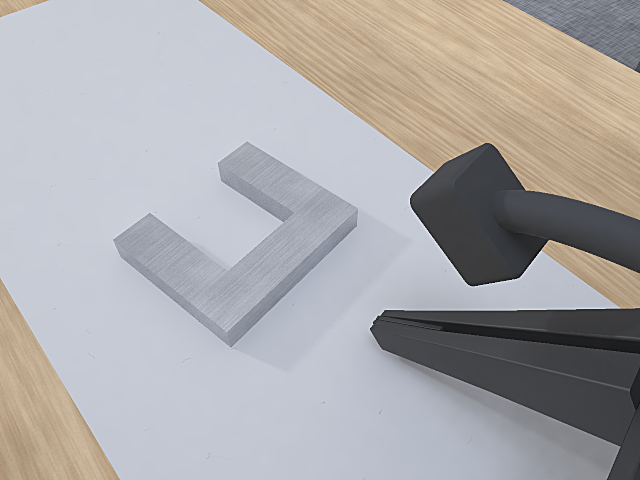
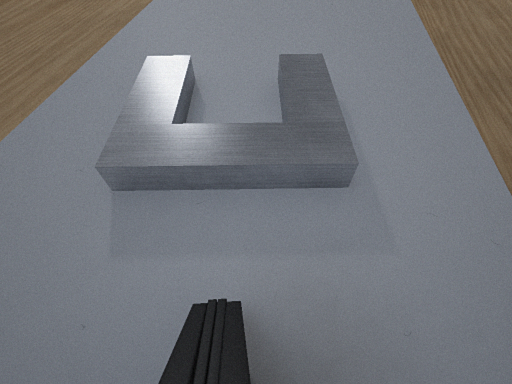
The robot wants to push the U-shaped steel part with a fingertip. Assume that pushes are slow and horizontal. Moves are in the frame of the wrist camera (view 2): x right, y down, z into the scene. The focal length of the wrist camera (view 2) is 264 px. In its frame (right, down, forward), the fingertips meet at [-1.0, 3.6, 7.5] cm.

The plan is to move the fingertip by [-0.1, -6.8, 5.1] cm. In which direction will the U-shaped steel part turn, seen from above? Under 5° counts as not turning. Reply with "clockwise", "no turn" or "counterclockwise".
no turn

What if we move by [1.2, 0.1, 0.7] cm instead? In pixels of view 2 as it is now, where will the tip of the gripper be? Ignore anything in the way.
[262, 310]
